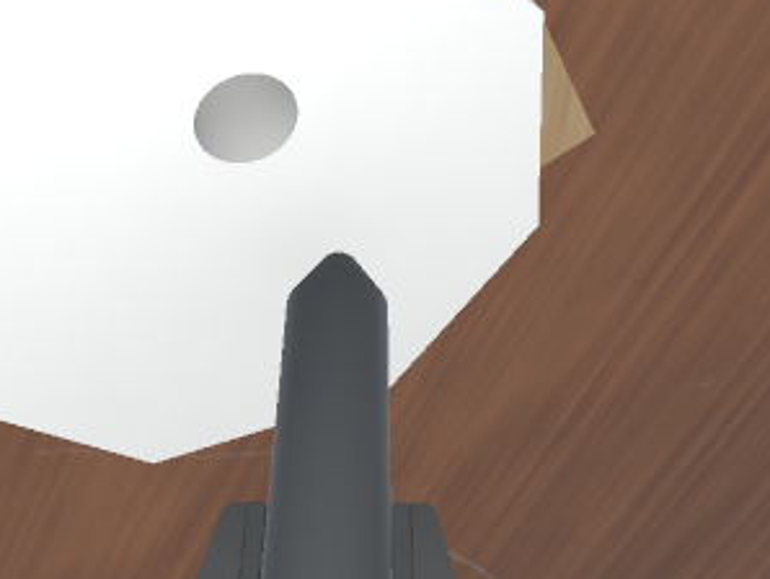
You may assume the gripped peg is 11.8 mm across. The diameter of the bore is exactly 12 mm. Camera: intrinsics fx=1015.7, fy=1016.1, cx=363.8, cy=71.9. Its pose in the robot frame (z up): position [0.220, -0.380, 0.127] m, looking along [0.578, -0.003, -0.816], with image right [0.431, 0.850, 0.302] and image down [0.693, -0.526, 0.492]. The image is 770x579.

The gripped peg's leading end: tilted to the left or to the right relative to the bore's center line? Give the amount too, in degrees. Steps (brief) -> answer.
Leading end at (338,265)
30 mm back along its center line: (330,485)
If it were straight, that would be at (425,463)
The difference has a component of 96.2 px to the left
At about 10.35 px/mm, that's 96.2 / 10.35 = 9.3 mm
Its tail end leans asin(9.3 / 30) = 18° that way, so its leading end points to the right
Final answer: Right, 18°
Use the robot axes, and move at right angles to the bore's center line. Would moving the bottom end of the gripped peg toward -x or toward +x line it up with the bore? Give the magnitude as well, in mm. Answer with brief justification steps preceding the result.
Move to the right ≈ -3.4 mm, along [0.19, 0.98, 0.00]
Move further from the camera ≈ -21.8 mm, along [0.98, -0.19, 0.00]
x: -3.4 × 0.19 + -21.8 × 0.98 = -22.0 mm
Final answer: -x, 22.0 mm
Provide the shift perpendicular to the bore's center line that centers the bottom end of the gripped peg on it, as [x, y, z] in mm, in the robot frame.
[-22.0, 0.9, 0.0]
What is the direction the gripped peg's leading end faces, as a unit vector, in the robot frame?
[0.10, 0.30, -0.95]
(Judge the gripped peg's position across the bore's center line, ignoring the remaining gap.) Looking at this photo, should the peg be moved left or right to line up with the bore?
It should be moved left.
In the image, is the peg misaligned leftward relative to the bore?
No
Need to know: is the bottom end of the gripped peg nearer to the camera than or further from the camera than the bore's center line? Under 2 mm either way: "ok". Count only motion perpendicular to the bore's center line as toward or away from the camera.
Further
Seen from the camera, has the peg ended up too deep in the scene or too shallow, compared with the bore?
Too deep
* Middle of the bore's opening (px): (246,119)
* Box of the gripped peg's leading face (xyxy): [321, 252, 356, 277]
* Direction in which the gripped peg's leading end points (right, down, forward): [0.01, -0.56, 0.83]
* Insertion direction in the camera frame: [-0.30, -0.49, 0.82]
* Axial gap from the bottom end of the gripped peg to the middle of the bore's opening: 4.9 mm
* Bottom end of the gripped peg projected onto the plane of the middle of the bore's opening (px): (327,239)
